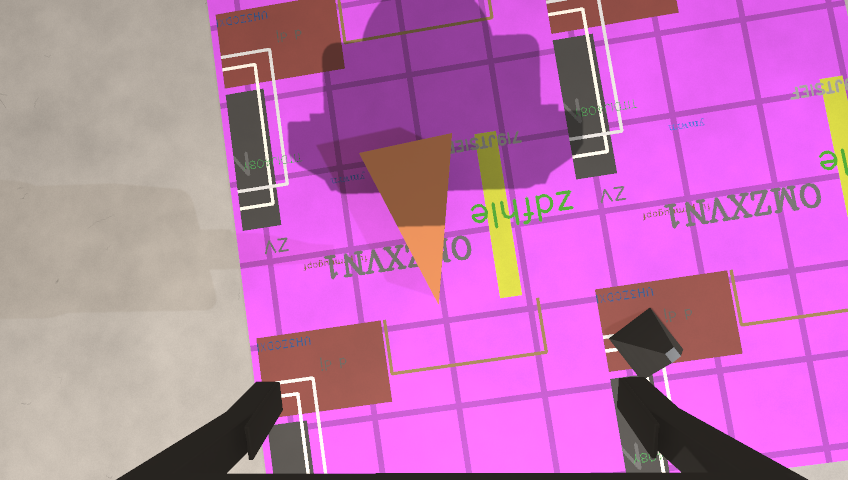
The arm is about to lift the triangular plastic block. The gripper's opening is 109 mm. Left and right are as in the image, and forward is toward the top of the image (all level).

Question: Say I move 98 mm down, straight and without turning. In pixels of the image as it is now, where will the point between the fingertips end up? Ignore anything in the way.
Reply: (445, 338)

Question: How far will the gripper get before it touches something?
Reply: All the way
